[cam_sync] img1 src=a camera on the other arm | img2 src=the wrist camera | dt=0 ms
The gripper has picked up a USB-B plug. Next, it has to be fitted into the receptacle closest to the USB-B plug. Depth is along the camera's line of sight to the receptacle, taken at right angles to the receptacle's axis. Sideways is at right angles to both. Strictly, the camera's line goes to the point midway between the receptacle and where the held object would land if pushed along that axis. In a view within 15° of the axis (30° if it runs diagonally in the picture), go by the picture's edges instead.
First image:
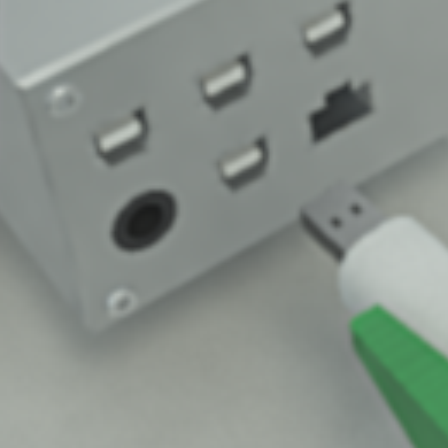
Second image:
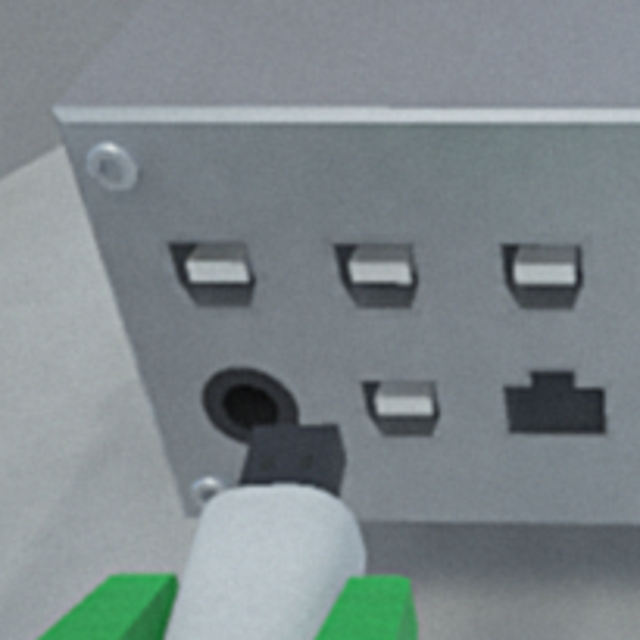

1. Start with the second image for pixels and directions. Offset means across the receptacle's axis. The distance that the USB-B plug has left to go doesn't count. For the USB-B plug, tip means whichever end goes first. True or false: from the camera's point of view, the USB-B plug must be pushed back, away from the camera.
False

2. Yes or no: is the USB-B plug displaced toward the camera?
No

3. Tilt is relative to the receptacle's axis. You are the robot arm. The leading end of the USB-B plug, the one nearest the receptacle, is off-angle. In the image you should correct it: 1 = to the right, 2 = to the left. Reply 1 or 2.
1

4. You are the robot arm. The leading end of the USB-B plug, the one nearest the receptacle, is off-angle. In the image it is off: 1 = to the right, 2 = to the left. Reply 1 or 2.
2
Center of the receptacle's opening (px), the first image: (227, 83)
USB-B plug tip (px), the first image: (323, 210)
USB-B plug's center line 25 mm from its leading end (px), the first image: (438, 316)
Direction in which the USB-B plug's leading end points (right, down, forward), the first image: [-0.61, -0.49, 0.62]
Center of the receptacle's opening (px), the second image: (378, 276)
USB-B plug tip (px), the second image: (304, 452)
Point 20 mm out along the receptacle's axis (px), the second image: (338, 377)
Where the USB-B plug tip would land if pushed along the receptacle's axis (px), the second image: (366, 299)
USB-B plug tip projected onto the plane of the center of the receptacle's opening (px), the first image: (219, 102)
